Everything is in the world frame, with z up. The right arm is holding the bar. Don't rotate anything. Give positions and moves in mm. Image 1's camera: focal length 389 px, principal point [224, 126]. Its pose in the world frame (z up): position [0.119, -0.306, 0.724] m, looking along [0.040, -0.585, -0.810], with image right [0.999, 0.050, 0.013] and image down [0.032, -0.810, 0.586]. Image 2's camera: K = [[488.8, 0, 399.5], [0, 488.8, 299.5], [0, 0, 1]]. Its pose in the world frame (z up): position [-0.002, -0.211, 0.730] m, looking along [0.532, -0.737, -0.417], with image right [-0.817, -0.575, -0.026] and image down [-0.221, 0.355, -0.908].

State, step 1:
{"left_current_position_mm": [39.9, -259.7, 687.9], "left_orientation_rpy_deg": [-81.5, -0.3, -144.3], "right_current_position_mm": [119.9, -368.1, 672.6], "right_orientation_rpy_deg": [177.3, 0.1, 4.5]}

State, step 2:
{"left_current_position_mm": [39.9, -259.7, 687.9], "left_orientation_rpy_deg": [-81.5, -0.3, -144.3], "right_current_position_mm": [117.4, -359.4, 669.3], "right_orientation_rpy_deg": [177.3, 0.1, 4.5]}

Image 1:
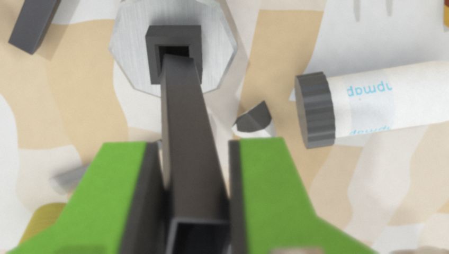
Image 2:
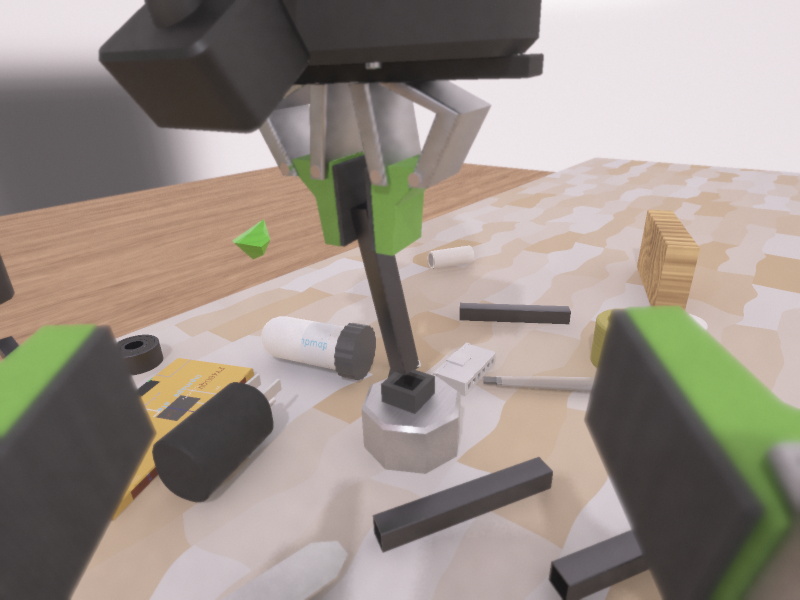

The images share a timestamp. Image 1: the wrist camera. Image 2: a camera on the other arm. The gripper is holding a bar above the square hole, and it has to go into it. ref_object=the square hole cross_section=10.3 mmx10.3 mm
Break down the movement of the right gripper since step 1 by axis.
[-2.5, 8.7, -3.3]
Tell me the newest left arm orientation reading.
[-81.5, -0.3, -144.3]
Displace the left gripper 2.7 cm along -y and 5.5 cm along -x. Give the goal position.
[-15.1, -286.7, 687.9]
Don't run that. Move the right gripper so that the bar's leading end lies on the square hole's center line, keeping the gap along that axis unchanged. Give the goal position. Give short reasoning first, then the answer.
Now at [117.4, -359.4, 669.3]
Move by [-1.5, -0.1, 0.0]
x: 117.4 - 1.5 = 115.9
y: -359.4 - 0.1 = -359.5
z: 669.3 + 0.0 = 669.3
Answer: [115.9, -359.5, 669.3]
